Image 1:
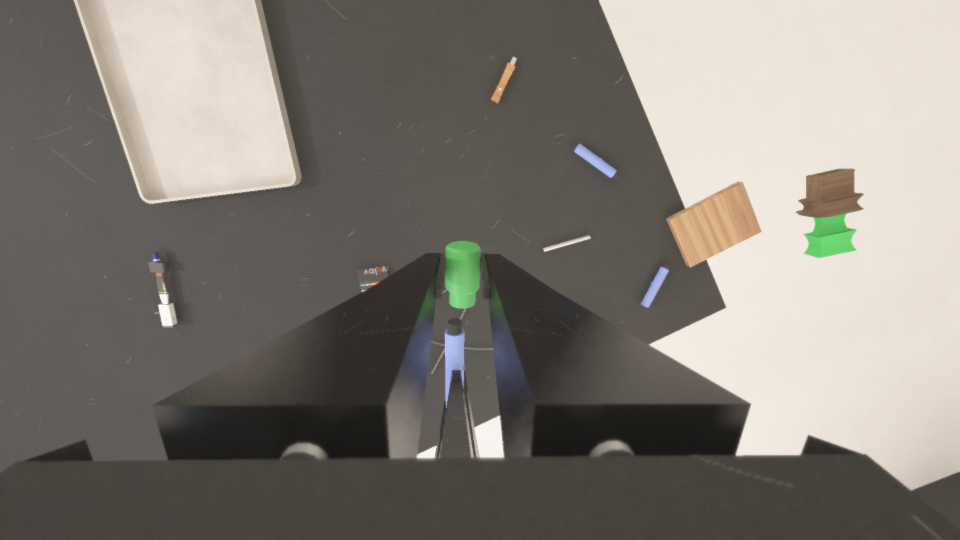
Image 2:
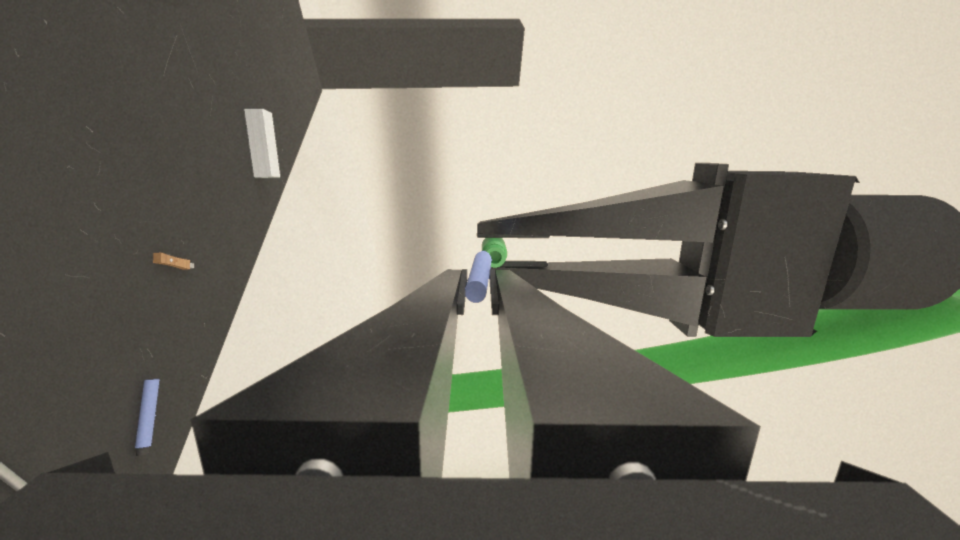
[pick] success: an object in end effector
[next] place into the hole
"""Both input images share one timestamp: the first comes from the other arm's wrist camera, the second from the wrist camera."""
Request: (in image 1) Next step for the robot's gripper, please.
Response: Swing the object's tail end 4 deg closer to the camera, pivoting on its tip. Move the object 3 mm right and 6 mm closer to the camera. Then guide it straight in.

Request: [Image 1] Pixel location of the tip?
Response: [454, 321]

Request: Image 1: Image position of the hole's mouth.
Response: [462, 302]

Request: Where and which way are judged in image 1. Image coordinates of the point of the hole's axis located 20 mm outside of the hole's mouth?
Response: [461, 346]

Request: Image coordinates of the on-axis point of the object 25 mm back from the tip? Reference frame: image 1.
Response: [454, 369]

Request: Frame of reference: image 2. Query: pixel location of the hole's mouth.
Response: [495, 257]

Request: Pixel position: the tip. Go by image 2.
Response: [483, 257]

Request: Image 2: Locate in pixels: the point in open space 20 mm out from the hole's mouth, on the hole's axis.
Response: [496, 269]

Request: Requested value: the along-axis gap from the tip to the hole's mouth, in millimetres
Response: 12 mm

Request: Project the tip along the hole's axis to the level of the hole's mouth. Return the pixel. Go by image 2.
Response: [483, 251]

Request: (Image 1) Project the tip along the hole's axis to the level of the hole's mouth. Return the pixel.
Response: [454, 296]

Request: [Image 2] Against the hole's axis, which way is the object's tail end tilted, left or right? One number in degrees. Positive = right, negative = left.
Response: -4

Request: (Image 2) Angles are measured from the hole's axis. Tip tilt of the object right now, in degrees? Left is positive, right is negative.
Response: -4°

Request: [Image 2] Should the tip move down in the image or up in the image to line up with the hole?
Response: Down

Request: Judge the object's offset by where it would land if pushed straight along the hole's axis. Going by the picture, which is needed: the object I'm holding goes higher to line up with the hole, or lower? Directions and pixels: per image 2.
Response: lower
